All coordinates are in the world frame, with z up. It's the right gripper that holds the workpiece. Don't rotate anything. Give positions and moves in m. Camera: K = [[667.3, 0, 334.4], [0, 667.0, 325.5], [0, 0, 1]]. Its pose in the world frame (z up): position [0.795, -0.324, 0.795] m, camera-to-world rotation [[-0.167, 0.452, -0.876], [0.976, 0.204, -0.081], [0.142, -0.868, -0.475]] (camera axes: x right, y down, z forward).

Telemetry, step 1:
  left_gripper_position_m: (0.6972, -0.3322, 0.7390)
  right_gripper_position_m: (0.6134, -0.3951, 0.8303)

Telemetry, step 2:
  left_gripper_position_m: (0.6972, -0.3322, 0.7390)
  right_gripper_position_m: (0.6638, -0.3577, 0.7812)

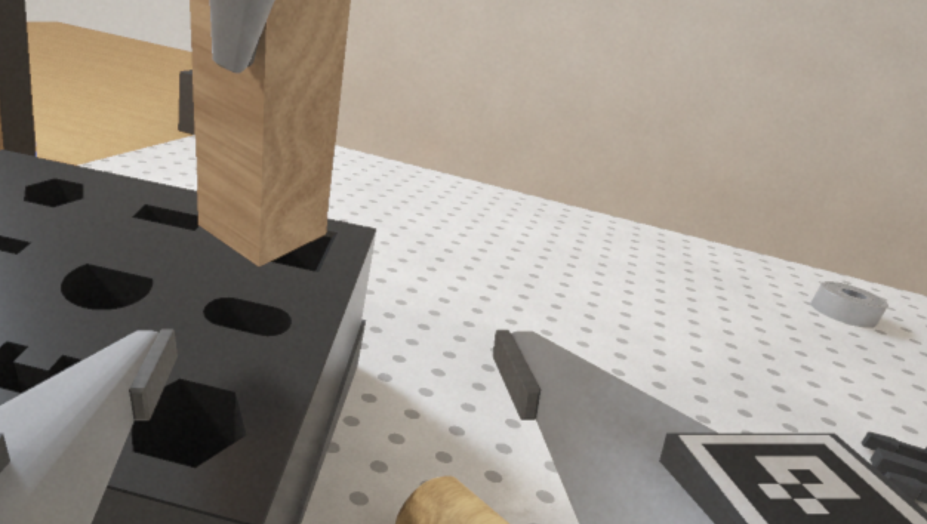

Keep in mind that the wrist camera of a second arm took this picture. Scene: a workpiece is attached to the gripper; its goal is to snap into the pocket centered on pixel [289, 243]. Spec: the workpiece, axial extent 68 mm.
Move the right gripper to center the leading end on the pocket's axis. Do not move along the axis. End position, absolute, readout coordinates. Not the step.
(0.6234, -0.3597, 0.7879)
